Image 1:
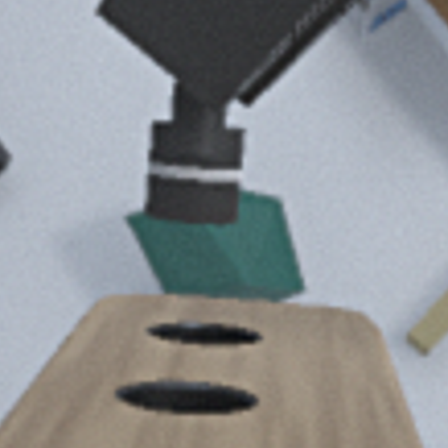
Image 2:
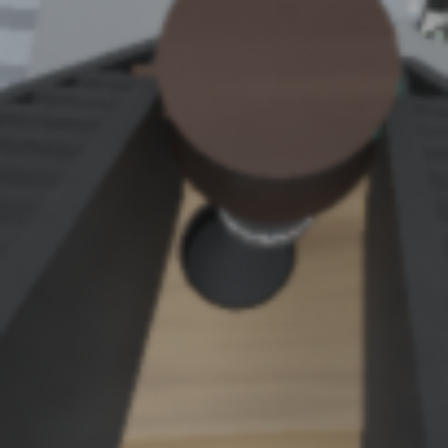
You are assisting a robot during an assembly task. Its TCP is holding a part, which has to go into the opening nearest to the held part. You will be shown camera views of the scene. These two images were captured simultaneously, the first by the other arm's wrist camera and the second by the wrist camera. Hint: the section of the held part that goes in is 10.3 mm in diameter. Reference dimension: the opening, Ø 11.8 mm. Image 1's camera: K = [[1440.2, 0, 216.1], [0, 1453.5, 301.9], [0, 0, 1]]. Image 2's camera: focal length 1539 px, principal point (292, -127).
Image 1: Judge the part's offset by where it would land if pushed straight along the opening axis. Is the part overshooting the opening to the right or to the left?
left
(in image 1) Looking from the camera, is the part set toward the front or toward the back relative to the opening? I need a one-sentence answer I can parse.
It is set toward the back.
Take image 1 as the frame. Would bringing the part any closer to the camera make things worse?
No
